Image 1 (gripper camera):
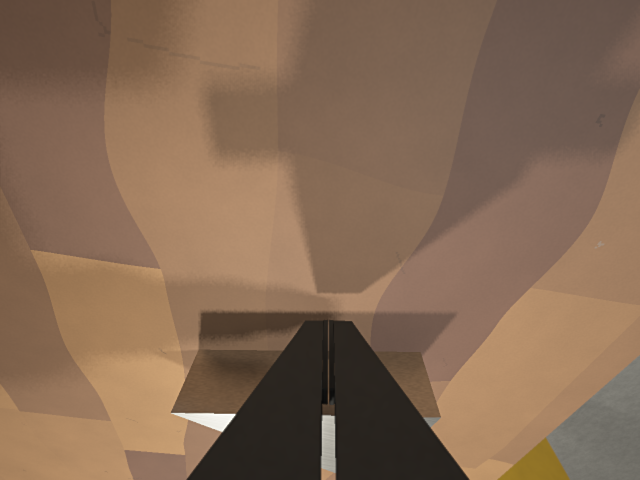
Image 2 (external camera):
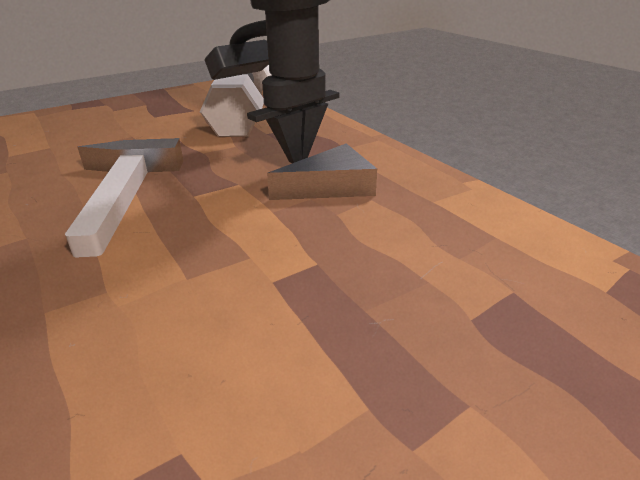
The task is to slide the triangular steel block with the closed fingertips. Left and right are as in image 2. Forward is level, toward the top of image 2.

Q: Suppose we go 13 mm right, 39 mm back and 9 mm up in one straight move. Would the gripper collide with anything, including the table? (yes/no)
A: yes
